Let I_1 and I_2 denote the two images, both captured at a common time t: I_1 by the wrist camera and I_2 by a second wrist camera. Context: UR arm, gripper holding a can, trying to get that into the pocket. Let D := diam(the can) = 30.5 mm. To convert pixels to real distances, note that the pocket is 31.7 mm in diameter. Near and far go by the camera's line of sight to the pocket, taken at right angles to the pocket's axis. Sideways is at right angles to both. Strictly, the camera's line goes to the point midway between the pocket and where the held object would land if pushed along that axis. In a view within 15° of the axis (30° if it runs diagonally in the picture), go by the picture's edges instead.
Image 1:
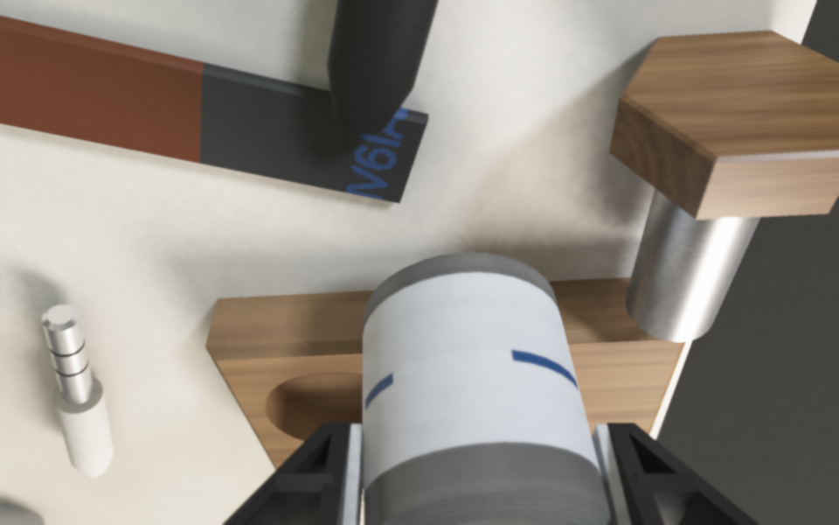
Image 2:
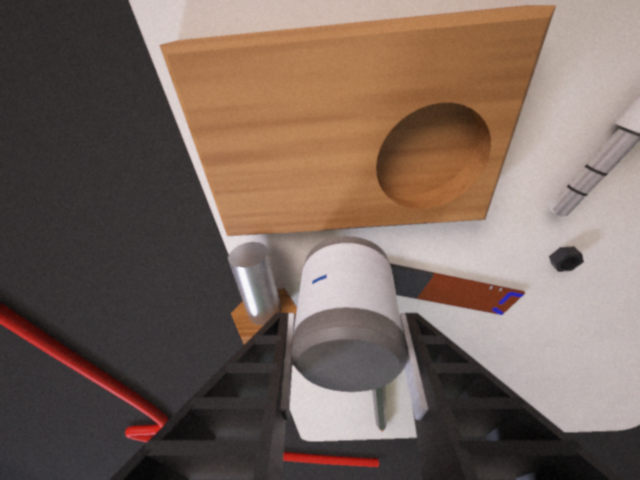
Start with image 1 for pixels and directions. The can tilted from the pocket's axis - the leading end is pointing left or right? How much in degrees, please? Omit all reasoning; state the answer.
left, 3°
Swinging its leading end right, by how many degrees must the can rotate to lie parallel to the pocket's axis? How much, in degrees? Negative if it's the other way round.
3
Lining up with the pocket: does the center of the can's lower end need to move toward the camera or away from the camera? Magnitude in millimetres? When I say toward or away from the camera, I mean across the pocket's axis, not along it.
away, 39.6 mm
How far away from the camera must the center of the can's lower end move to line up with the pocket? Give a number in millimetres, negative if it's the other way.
39.6
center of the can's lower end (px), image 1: [458, 307]
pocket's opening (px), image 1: [341, 413]
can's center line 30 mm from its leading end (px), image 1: [481, 491]
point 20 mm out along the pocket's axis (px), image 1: [333, 509]
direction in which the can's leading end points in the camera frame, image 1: [-0.06, -0.75, 0.66]
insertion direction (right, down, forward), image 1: [0.00, -0.74, 0.67]
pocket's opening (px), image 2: [432, 162]
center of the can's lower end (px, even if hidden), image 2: [346, 266]
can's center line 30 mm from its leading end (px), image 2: [347, 340]
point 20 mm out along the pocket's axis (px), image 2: [457, 198]
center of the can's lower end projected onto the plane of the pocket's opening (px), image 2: [346, 261]
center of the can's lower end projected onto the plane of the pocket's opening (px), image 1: [457, 295]
